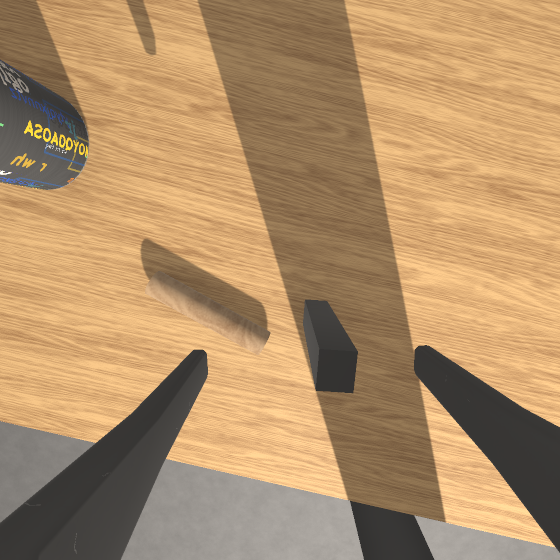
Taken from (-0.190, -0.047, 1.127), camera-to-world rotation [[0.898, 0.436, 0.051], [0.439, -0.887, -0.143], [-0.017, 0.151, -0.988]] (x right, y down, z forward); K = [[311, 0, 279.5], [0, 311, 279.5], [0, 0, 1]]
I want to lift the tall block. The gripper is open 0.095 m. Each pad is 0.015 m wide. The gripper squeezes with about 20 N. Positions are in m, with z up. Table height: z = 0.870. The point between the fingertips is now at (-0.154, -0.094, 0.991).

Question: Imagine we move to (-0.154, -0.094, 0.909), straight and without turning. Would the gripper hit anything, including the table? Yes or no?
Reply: No
